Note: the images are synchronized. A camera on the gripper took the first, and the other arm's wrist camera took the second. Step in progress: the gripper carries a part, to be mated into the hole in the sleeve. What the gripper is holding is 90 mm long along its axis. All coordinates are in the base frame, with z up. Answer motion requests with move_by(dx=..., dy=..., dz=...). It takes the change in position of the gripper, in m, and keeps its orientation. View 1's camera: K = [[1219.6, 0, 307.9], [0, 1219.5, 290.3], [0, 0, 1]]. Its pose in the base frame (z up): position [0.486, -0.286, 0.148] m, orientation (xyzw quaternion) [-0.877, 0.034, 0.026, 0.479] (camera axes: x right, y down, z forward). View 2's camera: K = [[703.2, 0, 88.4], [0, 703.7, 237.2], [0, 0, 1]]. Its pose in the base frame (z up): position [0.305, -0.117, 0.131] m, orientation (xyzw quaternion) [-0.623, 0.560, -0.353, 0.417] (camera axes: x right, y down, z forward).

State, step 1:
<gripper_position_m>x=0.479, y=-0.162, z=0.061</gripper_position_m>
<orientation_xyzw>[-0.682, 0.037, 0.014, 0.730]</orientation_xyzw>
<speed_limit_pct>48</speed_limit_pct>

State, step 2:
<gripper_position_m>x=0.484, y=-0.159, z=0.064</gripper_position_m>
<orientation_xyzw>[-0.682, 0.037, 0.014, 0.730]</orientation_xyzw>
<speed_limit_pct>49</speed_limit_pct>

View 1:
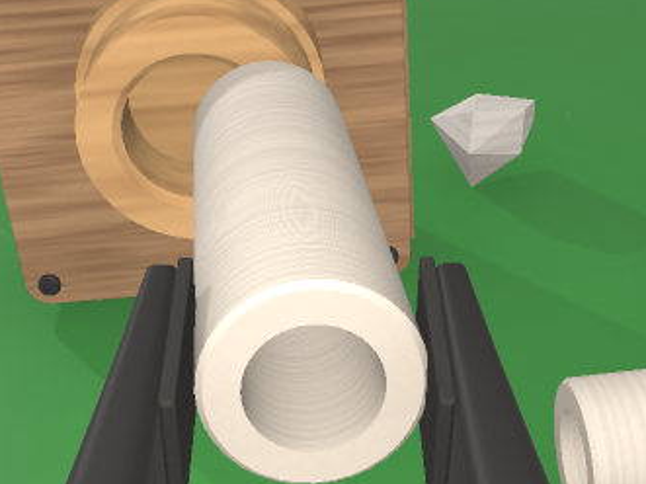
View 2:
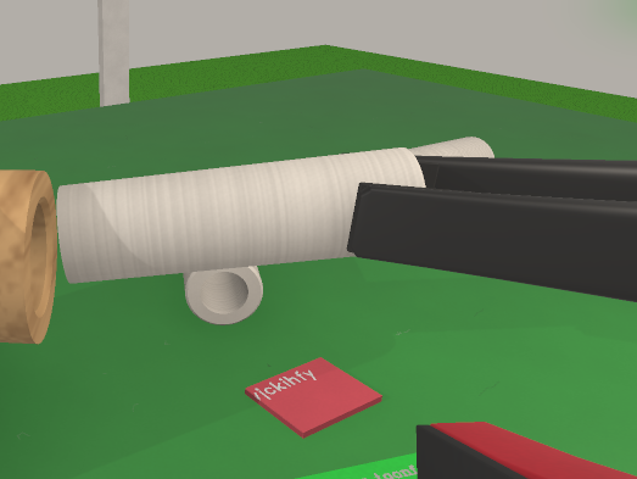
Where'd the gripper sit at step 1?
x=0.479, y=-0.162, z=0.061
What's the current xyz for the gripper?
x=0.484, y=-0.159, z=0.064
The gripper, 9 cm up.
move_by(dx=0.000, dy=0.000, dz=0.090)
